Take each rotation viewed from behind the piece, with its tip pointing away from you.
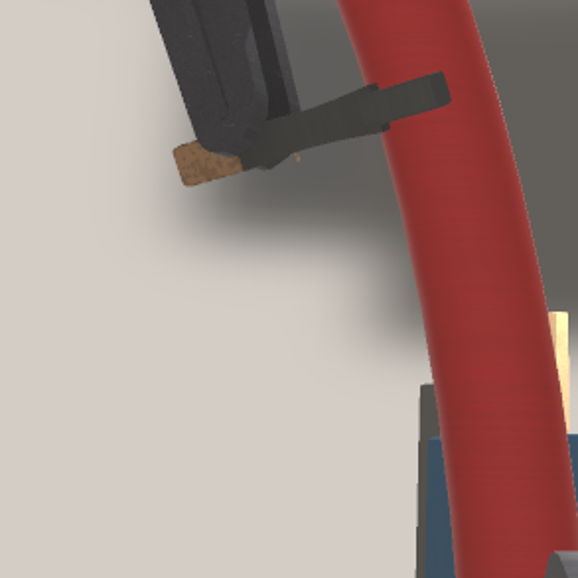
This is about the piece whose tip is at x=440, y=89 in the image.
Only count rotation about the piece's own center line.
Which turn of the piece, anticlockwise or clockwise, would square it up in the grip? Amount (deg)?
anticlockwise, 28 degrees
